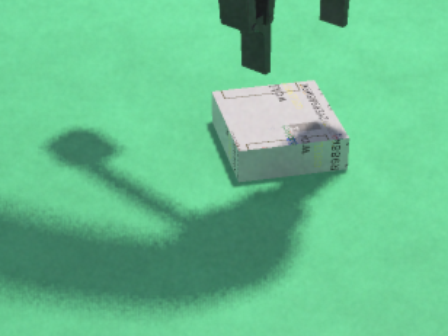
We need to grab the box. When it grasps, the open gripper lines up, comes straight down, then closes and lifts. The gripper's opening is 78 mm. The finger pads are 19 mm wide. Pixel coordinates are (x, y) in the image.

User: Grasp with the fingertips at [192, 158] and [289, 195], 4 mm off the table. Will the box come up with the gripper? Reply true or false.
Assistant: false
